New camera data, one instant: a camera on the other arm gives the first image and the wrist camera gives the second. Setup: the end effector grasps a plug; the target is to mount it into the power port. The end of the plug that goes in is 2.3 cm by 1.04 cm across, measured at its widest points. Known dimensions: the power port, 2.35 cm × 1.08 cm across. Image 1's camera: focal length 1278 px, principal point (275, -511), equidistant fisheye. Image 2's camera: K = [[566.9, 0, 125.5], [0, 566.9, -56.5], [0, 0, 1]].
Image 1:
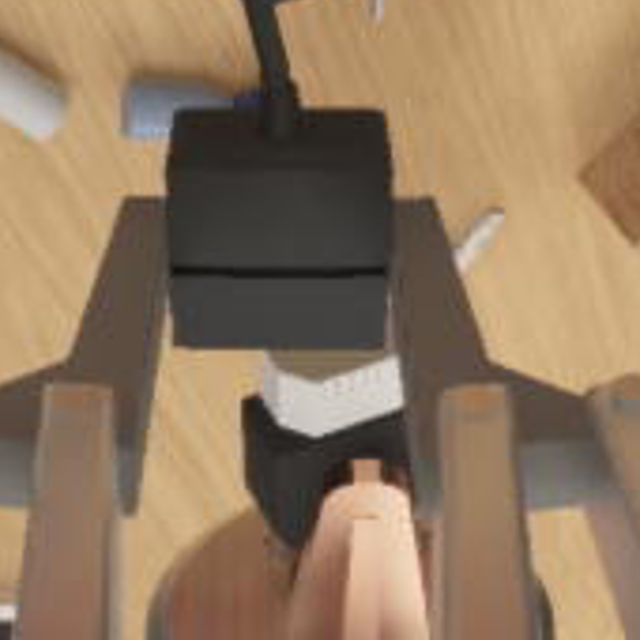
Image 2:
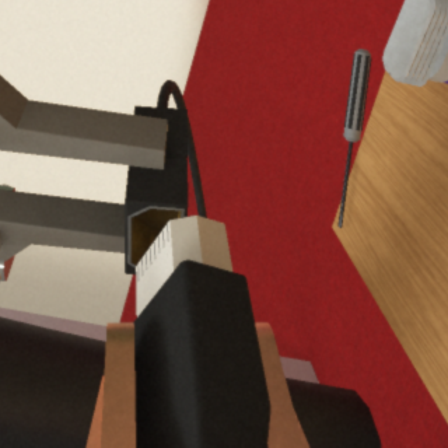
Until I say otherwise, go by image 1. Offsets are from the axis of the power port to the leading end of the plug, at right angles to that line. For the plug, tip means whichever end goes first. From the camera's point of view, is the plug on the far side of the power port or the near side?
The far side
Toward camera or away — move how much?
4.7 mm toward the camera.
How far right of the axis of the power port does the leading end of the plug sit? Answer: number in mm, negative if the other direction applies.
9.9
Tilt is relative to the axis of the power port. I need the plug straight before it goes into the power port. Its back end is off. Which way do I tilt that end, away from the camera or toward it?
Toward the camera.
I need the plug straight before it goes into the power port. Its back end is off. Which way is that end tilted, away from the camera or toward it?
Away from the camera.
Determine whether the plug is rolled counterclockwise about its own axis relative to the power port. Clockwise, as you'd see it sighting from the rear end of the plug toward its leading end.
No
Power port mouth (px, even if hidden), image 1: (278, 319)
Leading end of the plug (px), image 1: (354, 342)
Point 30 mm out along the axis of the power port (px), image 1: (277, 470)
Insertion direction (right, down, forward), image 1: [0.00, -1.00, -0.05]
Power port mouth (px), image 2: (154, 242)
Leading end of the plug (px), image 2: (175, 249)
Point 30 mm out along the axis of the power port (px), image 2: (147, 398)
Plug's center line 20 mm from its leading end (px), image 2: (184, 358)
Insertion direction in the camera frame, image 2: [0.09, -0.48, 0.88]
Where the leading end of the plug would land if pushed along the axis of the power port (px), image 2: (175, 215)
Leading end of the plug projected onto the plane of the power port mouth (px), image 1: (355, 299)
